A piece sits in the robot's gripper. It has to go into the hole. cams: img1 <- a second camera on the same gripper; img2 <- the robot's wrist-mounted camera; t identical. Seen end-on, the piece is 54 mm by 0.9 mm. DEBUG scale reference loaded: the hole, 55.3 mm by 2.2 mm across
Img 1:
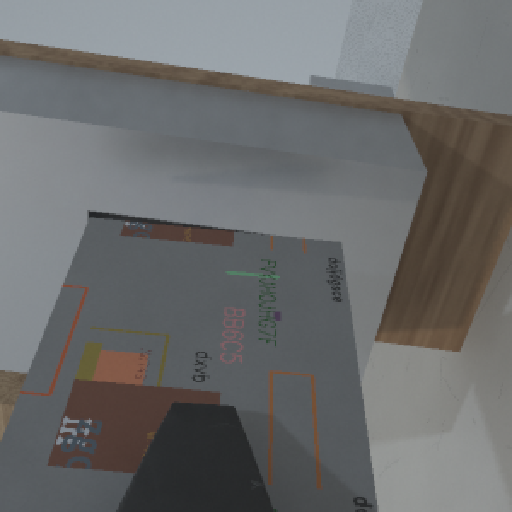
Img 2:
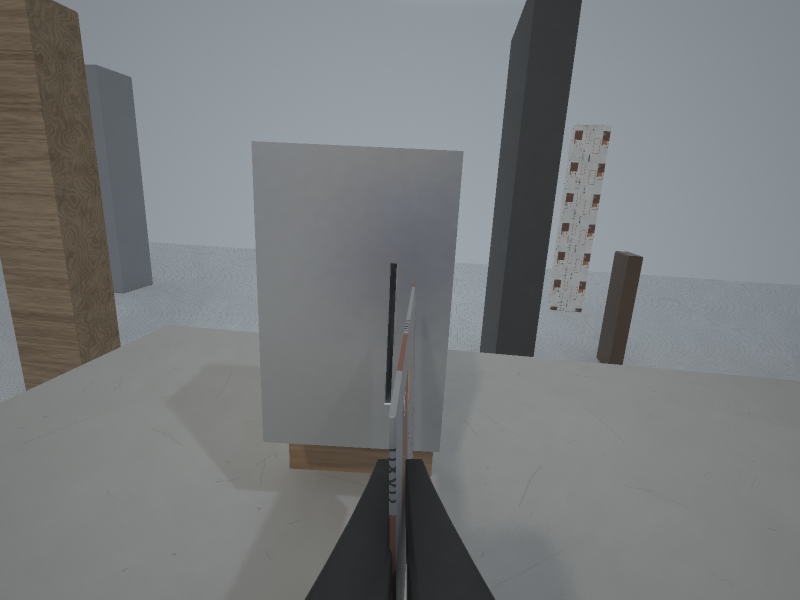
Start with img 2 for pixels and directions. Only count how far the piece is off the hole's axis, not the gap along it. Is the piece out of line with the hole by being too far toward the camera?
No
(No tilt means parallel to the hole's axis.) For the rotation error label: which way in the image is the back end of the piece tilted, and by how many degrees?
Left, 2°
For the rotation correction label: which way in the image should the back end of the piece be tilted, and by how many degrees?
Right, 2°
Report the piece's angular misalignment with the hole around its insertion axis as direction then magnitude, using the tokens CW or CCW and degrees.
CCW 3
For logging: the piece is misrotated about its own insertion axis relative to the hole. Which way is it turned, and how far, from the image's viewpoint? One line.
counterclockwise 3 degrees
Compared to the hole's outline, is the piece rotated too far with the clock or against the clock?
against
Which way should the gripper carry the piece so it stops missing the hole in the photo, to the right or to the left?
It should carry it to the left.
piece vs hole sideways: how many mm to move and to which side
8.8 mm, left
